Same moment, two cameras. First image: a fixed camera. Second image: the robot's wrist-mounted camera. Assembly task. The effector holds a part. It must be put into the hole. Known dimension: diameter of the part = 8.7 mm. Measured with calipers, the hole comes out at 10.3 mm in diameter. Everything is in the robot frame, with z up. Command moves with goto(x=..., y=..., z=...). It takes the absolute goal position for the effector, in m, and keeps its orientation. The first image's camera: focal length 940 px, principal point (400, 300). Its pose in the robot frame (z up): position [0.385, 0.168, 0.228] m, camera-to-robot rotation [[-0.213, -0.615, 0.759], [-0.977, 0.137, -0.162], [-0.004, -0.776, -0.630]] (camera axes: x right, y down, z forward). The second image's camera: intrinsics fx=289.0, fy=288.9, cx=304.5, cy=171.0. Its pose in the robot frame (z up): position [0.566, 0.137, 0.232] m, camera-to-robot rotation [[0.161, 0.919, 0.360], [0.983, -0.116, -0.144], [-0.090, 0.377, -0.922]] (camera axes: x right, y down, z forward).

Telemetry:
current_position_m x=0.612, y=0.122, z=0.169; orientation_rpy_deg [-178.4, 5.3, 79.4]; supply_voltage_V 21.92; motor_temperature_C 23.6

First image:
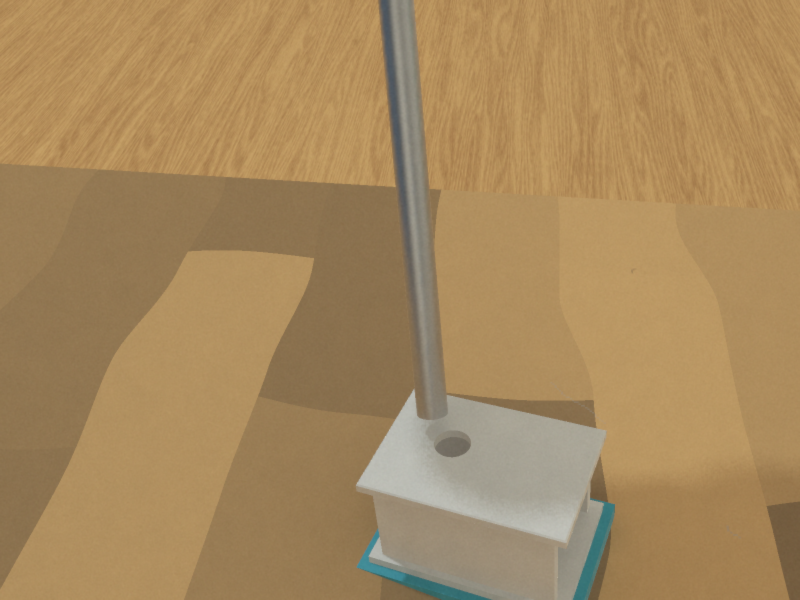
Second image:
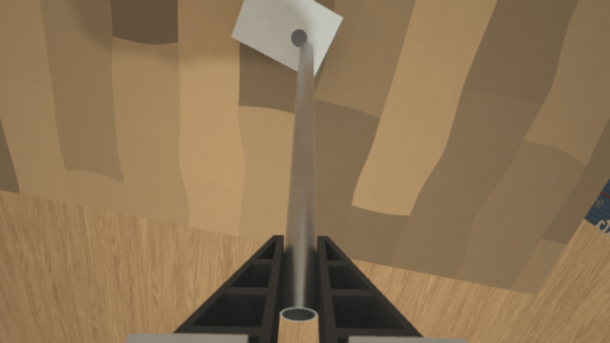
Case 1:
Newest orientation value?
[-178.4, 5.3, 79.4]
